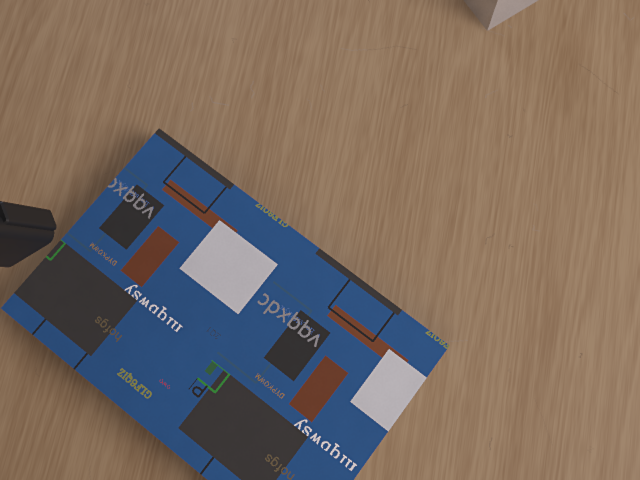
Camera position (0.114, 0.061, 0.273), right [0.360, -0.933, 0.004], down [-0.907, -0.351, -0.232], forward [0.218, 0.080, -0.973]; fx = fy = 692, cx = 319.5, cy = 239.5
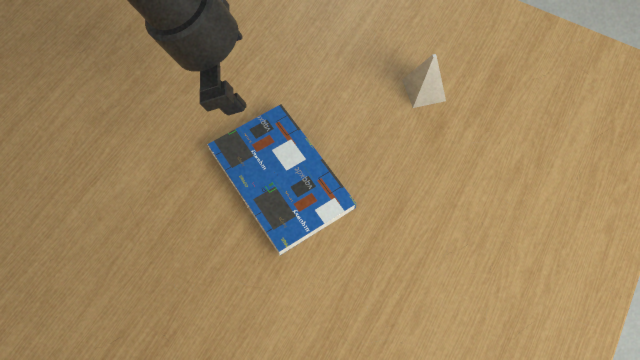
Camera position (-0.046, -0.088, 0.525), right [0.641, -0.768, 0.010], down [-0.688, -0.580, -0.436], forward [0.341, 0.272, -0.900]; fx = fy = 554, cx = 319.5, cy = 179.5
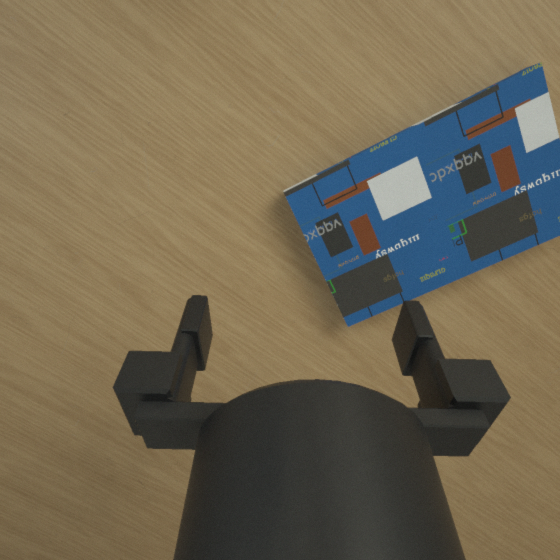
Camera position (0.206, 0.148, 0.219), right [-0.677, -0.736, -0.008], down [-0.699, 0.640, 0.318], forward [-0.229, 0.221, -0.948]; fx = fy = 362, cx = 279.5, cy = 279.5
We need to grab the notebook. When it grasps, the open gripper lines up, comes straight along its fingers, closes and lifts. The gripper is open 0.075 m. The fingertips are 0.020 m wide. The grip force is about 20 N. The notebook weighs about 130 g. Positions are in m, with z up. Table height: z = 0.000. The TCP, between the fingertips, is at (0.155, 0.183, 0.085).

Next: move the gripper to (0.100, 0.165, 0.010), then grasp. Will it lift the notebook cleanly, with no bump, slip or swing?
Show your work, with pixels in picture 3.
Open fingertips: (316, 307) and (436, 310)
Their height above the table: 0.010 m
Way in: clear.
The fingers overlap it by 0.006 m from their tips.
They meet a corner or a slope.
That's too steep for friction to hold.
Answer: No

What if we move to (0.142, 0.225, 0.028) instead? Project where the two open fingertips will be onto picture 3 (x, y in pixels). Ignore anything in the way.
(194, 334) and (323, 337)

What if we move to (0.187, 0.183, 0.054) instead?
(173, 240) and (334, 245)

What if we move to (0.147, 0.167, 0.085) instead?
(252, 304) and (441, 309)

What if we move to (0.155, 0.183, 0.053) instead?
(223, 288) and (377, 292)
